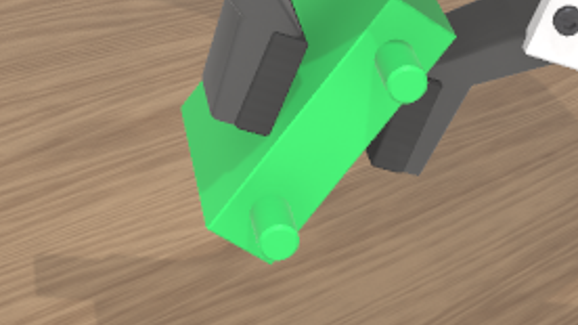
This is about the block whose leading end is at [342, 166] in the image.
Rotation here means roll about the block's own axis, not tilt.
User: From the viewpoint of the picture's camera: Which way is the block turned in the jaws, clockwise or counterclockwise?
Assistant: clockwise
